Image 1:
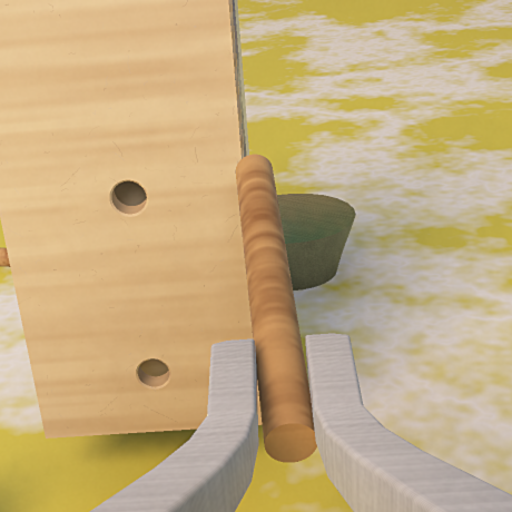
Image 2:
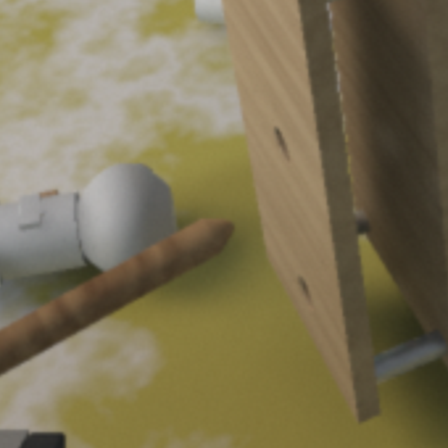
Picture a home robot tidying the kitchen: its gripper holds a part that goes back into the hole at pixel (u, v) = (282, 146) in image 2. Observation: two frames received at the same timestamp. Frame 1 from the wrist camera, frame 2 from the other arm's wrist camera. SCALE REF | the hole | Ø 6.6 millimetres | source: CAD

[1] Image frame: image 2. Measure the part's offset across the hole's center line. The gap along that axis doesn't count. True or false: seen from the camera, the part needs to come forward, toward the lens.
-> False
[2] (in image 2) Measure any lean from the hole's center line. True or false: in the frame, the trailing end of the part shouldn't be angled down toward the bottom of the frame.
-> True
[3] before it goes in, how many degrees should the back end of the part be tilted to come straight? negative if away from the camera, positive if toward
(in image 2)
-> +5°
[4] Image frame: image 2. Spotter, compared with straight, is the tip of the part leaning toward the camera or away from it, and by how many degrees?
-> Toward the camera, 5°
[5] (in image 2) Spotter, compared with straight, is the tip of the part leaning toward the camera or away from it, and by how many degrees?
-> Toward the camera, 5°
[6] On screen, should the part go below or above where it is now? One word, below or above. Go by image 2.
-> above
